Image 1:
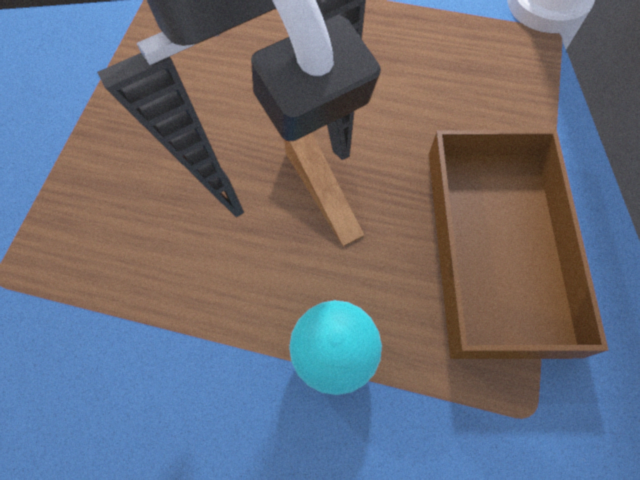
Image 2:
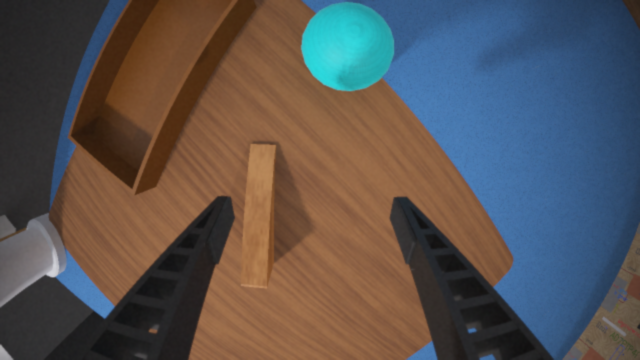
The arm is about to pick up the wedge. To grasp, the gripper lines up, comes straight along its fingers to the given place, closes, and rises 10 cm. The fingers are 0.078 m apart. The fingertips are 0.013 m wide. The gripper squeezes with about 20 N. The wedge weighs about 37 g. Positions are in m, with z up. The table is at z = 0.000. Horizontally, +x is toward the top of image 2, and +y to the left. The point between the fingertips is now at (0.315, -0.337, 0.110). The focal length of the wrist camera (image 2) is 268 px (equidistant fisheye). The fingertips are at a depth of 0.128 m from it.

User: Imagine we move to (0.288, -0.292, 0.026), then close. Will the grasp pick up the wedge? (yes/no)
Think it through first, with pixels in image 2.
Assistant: Open fingertips: (213, 209) and (304, 211)
Their height above the table: 0.026 m
Way in: clear.
The fingers overlap it by 0.002 m from their tips.
Width at the pads: 0.021 m
Once gripped, the pads press on it about 5° from head-on.
Weight: about 37 g
Center of mass: (259, 230)
The pads can hold that.
Answer: yes

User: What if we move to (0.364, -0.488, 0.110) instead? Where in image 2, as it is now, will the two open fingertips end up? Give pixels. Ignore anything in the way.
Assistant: (510, 117) and (580, 130)

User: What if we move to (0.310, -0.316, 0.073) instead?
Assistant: (219, 198) and (341, 199)

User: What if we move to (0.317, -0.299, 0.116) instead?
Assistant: (161, 204) and (314, 208)

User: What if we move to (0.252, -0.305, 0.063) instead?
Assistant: (217, 270) and (322, 274)
